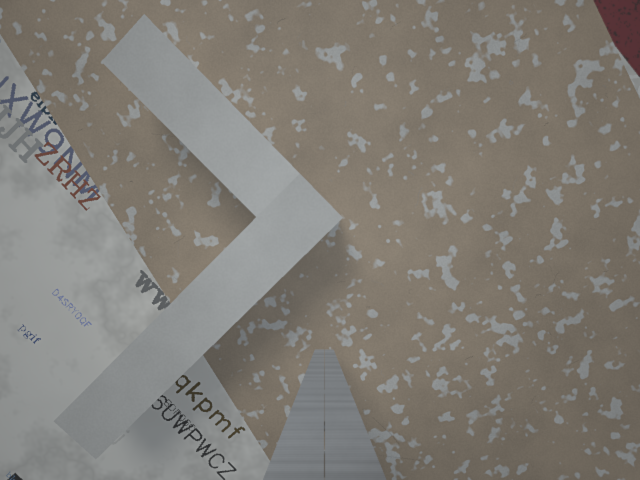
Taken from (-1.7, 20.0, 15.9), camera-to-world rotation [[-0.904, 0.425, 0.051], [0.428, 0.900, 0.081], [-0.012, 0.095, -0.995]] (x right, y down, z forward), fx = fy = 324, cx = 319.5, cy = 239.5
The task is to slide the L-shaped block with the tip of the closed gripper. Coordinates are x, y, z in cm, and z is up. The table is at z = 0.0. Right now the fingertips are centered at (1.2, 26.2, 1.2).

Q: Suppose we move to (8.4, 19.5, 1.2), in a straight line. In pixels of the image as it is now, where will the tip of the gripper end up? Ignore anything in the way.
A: (123, 292)

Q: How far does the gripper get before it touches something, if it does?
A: About 4.0 cm
